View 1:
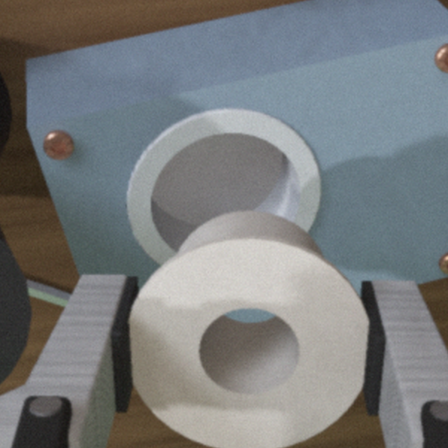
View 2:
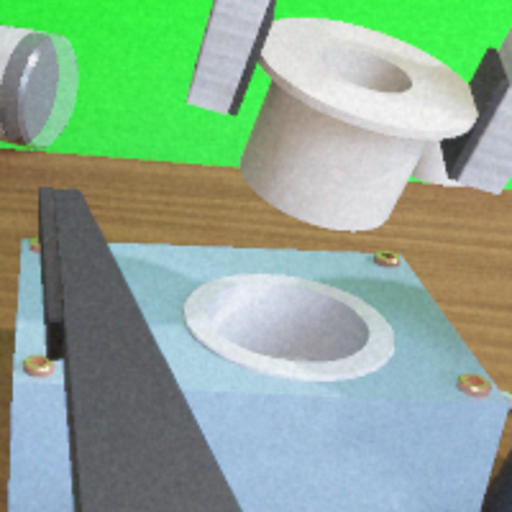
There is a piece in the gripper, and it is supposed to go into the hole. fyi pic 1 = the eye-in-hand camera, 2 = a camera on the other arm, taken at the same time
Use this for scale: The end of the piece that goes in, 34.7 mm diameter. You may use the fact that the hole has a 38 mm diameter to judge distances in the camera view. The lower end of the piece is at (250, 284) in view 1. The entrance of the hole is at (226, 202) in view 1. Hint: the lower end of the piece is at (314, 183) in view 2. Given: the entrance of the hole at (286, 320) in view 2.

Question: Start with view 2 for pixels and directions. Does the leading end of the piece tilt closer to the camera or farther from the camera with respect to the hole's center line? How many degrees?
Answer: Farther, 8°

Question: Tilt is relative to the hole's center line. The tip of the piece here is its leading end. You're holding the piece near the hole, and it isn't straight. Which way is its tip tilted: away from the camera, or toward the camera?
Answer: away

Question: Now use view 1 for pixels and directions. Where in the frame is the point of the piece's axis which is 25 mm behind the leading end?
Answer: (249, 341)

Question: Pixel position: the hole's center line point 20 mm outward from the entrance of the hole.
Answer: (242, 245)

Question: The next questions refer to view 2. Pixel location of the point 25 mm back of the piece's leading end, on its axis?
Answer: (358, 86)

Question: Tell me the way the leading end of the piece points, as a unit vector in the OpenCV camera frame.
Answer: [-0.19, 0.79, 0.59]

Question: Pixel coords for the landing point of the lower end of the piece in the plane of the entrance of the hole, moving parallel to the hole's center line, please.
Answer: (291, 320)

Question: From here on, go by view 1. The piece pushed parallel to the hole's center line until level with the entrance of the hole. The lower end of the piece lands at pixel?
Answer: (222, 202)
